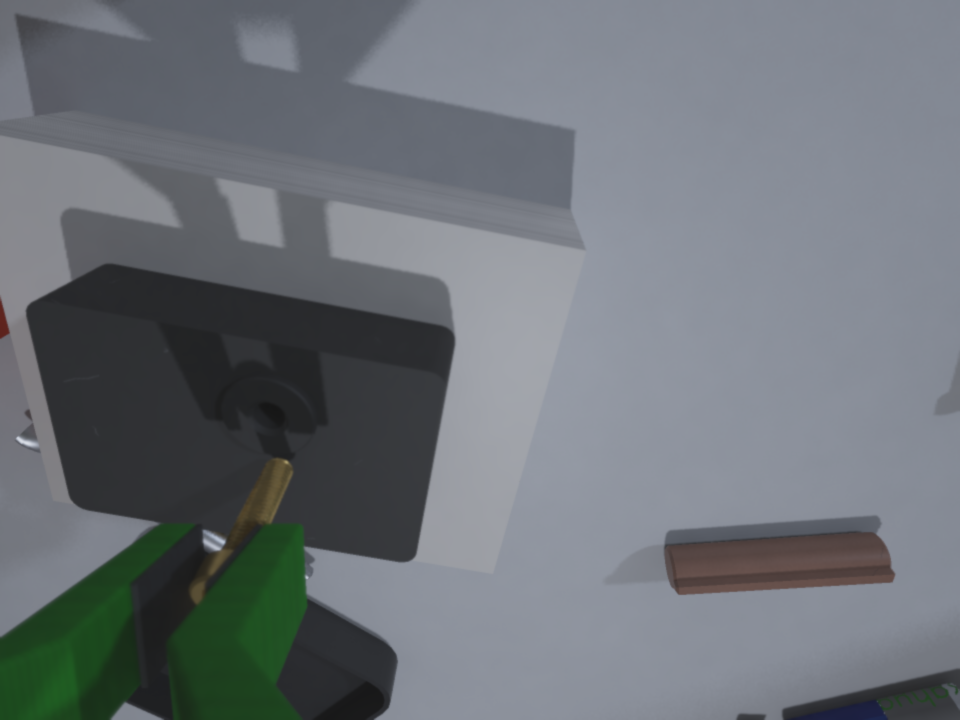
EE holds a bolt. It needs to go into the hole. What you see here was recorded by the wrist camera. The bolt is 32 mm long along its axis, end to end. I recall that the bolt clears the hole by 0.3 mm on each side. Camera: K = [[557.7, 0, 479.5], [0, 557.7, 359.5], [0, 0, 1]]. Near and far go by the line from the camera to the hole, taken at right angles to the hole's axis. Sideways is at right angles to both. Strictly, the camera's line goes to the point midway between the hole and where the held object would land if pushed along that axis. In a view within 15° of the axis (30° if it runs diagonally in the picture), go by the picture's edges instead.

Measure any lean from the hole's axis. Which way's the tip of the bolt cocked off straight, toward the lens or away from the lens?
Away

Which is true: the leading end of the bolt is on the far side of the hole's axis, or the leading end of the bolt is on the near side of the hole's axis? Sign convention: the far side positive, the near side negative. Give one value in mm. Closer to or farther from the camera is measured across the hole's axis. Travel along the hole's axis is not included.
9

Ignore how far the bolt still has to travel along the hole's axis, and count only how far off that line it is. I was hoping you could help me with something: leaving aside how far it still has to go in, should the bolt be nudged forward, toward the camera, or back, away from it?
forward

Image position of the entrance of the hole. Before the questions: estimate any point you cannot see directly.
(267, 418)

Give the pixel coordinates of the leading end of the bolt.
(279, 468)

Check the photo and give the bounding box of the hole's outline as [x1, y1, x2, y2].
[251, 405, 283, 431]

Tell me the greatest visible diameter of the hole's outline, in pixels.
33 px

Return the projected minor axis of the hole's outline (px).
25 px

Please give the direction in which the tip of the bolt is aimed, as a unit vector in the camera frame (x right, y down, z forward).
[0.00, -0.48, 0.88]

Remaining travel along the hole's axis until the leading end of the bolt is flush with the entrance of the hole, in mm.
2 mm

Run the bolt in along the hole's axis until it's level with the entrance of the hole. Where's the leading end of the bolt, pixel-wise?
(282, 463)

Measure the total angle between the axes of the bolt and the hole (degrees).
3°

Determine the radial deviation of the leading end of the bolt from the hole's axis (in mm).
12 mm
